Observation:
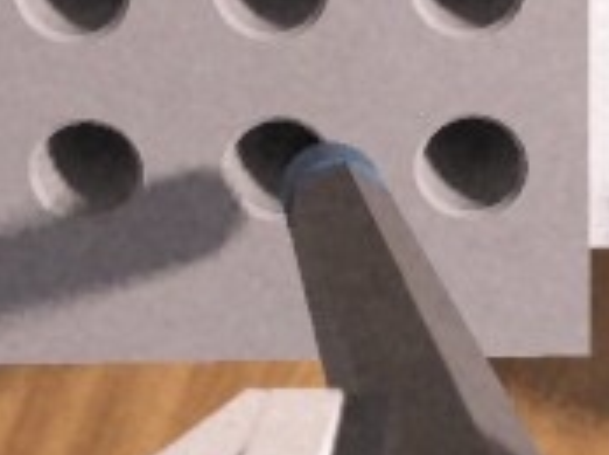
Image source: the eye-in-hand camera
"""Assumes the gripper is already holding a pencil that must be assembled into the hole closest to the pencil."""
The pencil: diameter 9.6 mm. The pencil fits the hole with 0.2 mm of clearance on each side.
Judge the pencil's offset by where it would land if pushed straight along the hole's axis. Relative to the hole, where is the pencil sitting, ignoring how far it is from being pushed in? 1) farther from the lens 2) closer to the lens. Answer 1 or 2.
2
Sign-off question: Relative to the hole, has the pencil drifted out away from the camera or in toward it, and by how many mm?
In toward the camera, 3 mm
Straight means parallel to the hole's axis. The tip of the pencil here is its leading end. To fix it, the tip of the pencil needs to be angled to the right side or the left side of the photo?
It needs to be angled to the right side.
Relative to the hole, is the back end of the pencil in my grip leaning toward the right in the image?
Yes
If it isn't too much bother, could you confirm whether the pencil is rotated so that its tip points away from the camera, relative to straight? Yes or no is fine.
Yes
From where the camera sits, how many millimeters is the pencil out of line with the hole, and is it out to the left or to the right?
5 mm, to the right
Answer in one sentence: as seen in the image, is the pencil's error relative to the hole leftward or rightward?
Its error is rightward.
